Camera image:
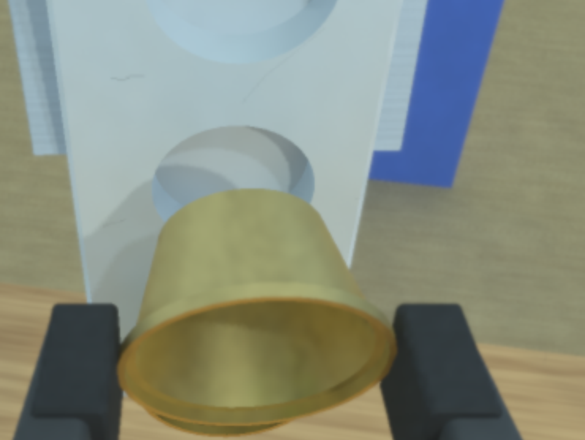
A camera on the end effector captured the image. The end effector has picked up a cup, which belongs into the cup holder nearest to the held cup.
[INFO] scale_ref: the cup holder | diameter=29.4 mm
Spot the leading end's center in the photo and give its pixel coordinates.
(241, 241)

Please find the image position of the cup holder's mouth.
(233, 190)

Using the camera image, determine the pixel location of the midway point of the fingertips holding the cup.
(254, 346)

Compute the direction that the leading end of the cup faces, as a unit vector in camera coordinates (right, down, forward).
[-0.06, -0.77, 0.64]

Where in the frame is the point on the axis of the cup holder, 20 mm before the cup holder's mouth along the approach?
(240, 273)

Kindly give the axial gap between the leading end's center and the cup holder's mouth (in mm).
18.9 mm

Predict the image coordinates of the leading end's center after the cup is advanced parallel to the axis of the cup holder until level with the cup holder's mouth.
(234, 163)

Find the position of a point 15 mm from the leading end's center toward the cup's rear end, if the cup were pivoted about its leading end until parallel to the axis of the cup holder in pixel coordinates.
(248, 317)

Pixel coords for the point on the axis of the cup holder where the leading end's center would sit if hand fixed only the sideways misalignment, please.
(240, 268)

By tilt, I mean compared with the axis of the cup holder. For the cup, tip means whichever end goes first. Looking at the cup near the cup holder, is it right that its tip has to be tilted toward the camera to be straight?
No

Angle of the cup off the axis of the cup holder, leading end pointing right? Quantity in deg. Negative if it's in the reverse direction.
-1

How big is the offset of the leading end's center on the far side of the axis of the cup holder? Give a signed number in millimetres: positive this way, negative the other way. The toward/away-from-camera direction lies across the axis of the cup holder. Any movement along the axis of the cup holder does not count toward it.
-6.3

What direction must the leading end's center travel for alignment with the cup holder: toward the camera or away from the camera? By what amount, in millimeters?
Away, 6.3 mm
